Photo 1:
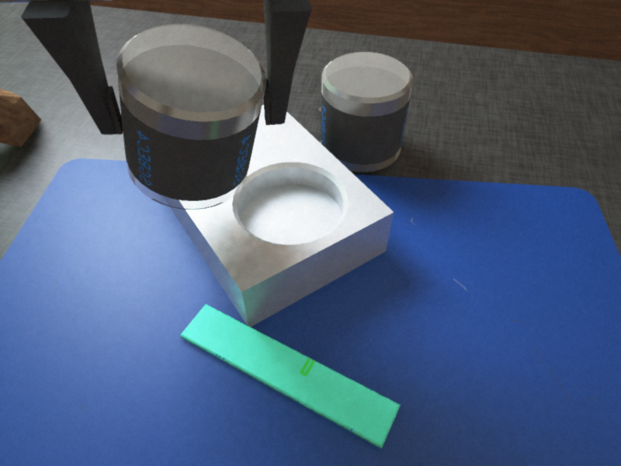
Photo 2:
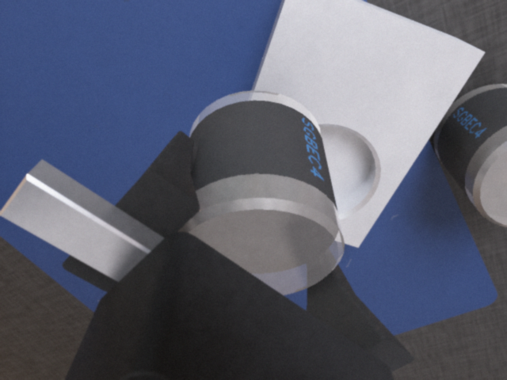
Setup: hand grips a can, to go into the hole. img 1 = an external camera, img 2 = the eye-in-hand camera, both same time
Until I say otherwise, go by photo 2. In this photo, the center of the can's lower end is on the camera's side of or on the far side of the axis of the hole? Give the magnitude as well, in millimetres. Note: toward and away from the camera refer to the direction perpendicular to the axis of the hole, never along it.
Camera's side, 33.0 mm

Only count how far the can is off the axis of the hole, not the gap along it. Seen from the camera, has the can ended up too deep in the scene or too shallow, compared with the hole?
Too shallow

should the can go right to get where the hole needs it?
yes

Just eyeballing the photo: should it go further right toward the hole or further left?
It should go further right.

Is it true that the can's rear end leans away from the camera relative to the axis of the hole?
Yes

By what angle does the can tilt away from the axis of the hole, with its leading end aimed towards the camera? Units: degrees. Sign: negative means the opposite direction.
15
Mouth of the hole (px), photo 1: (290, 200)
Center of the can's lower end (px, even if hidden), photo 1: (189, 165)
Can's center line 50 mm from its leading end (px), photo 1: (194, 69)
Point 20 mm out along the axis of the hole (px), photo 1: (288, 168)
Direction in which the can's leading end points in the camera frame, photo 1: [-0.24, 0.55, 0.80]
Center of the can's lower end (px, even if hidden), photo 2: (255, 144)
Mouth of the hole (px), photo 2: (321, 177)
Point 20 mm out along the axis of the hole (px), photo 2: (326, 200)
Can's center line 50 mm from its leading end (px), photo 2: (258, 255)
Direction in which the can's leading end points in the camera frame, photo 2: [-0.02, -0.72, 0.69]
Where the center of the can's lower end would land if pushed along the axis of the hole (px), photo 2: (258, 117)
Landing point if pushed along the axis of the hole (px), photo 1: (200, 208)
